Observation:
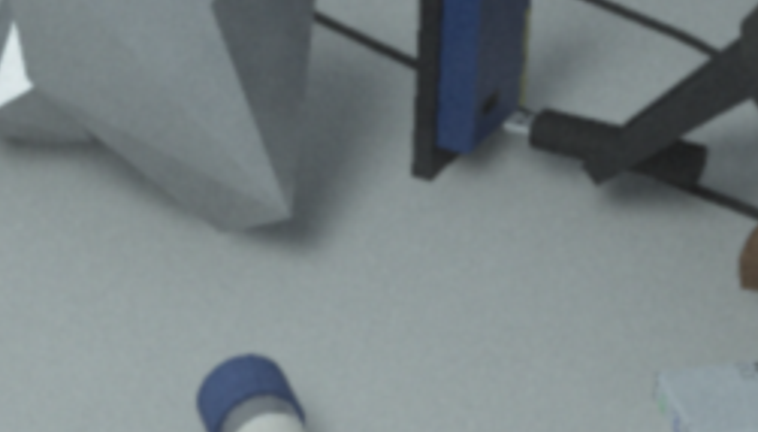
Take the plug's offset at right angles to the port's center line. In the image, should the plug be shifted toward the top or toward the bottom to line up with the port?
Toward the top
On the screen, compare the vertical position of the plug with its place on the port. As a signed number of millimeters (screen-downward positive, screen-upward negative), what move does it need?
-3 mm
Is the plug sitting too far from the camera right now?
Yes
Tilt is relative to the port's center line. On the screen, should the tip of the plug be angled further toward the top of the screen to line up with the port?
Yes
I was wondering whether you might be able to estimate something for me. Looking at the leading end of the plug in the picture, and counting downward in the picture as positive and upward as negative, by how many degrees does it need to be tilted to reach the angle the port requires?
-2°
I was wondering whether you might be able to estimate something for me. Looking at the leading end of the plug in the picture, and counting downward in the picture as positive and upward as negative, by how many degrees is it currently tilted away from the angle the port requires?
+2°
